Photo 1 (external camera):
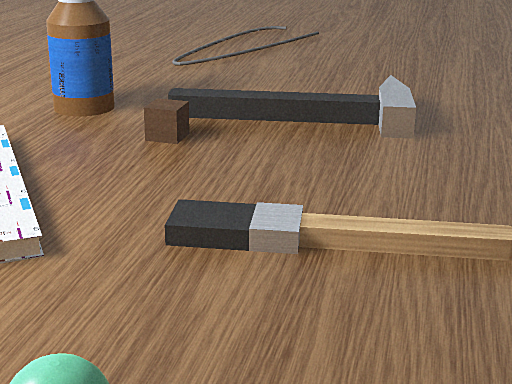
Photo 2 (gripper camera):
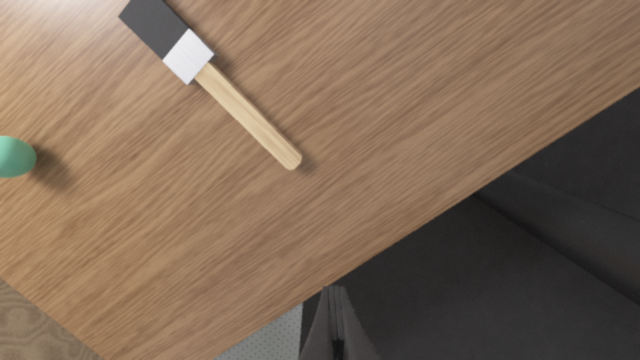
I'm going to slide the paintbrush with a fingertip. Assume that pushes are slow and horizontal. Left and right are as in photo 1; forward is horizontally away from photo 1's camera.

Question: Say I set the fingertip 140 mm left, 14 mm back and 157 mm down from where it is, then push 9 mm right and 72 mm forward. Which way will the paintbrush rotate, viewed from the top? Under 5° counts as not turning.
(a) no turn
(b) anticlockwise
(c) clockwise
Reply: b
